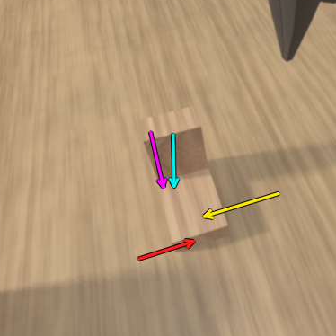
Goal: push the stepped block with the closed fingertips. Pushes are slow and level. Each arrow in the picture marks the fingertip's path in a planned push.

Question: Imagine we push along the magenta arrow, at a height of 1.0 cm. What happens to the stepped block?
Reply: It slides, and turns counterclockwise by about 35° (seen from above).

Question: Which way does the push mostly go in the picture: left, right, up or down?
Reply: down

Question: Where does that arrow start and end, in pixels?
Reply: From [150, 132] to [163, 186]
